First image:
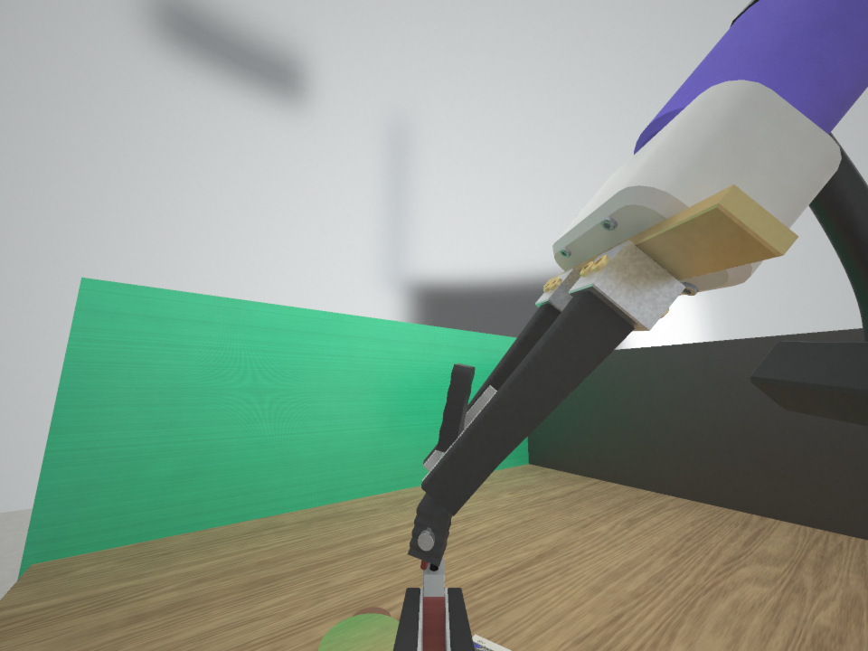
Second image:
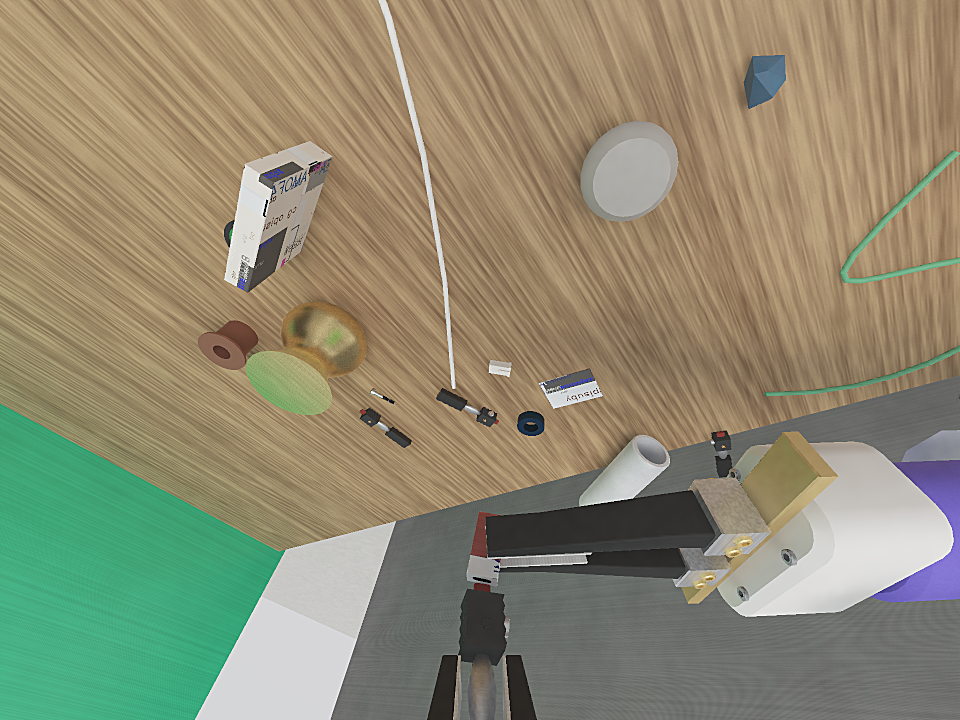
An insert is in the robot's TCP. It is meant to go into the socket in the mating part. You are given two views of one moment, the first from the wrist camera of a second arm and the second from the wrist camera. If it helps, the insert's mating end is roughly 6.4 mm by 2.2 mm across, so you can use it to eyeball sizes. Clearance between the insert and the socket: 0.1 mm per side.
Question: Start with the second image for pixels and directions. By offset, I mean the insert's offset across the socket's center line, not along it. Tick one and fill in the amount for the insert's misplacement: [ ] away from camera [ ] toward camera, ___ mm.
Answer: Away from camera, 3.1 mm

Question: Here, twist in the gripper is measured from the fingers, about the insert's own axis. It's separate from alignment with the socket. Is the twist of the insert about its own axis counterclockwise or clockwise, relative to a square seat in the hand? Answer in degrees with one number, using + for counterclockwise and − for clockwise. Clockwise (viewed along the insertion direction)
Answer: -14

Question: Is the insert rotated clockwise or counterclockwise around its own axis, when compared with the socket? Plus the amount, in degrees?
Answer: Clockwise, 13°

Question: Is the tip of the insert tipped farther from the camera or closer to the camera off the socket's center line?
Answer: Farther

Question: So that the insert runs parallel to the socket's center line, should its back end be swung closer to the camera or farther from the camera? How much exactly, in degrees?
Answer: Farther, 13°
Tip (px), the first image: (424, 564)
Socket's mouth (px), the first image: (434, 566)
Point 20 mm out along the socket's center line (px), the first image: (434, 503)
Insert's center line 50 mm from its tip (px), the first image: (453, 421)
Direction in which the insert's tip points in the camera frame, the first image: [-0.20, 0.98, -0.05]
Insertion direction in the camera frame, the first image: [0.00, 0.97, -0.23]
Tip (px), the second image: (482, 585)
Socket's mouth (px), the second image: (481, 579)
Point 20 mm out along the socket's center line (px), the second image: (470, 646)
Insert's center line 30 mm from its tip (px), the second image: (482, 687)
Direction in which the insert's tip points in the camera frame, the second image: [0.01, -0.47, 0.88]
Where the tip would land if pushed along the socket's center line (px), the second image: (482, 583)
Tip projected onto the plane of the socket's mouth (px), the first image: (424, 566)
